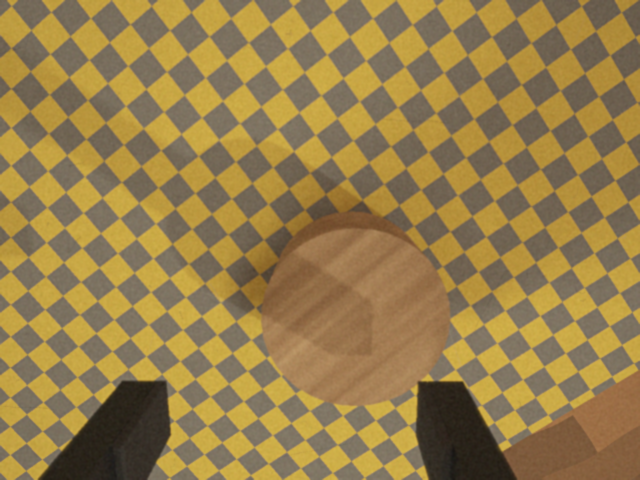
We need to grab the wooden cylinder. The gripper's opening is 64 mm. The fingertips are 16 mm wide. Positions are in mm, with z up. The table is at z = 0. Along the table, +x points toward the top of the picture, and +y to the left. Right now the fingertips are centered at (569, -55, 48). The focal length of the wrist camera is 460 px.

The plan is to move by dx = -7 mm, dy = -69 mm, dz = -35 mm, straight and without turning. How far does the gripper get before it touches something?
About 40 mm

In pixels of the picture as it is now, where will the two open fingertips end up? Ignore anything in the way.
(411, 369) and (605, 369)

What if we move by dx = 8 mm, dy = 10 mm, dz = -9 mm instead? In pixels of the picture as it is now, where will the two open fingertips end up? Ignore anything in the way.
(142, 364) and (374, 364)

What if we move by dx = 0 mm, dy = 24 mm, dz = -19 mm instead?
(111, 372) and (323, 372)
